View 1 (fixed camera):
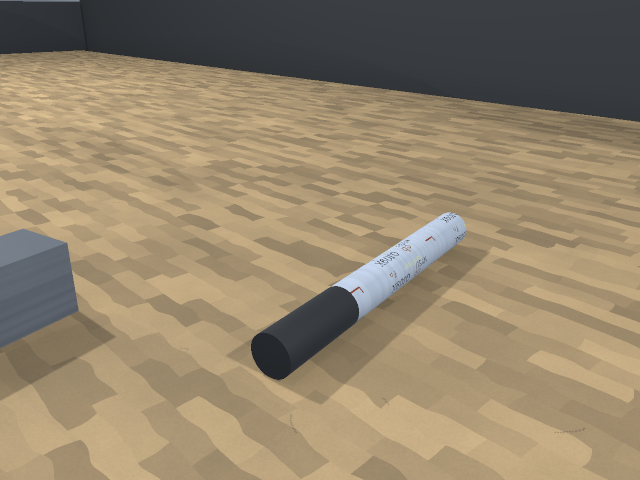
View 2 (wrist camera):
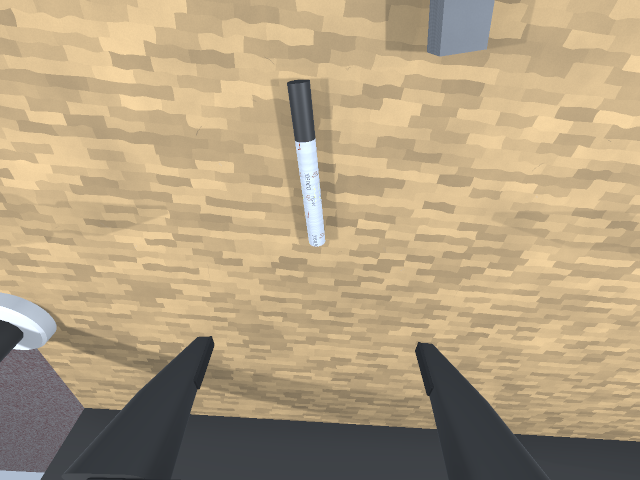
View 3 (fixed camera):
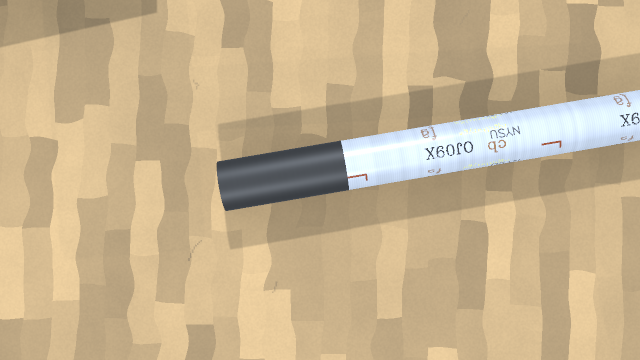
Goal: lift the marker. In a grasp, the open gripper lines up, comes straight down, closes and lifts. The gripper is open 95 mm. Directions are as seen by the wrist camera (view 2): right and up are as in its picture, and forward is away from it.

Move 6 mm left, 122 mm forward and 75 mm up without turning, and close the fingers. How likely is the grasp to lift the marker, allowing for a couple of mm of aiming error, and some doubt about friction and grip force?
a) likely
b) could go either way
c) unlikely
c

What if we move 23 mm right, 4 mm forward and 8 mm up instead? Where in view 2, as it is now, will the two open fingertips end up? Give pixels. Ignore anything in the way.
(264, 320) and (460, 326)

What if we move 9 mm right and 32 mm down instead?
(232, 408) and (434, 414)

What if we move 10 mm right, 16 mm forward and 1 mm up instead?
(244, 328) and (426, 333)

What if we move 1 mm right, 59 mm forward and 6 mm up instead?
(246, 301) and (389, 306)

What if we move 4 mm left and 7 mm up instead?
(204, 324) and (406, 330)

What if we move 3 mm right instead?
(220, 340) and (422, 346)

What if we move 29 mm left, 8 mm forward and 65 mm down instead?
(160, 465) and (352, 470)

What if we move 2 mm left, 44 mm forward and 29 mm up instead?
(236, 268) and (390, 273)
